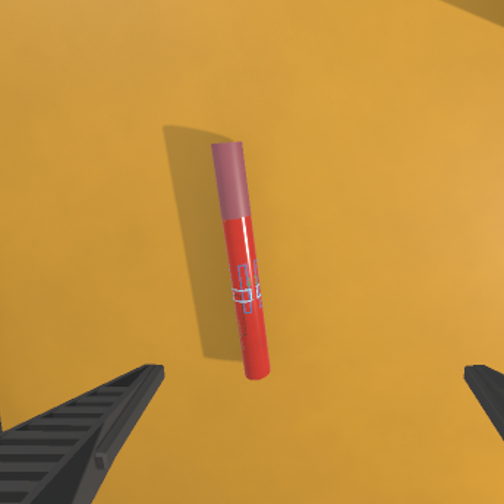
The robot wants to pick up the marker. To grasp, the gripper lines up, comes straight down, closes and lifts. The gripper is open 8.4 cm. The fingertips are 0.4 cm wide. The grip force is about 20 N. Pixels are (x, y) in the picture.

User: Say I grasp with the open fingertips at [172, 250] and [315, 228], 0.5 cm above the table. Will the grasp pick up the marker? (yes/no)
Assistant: yes
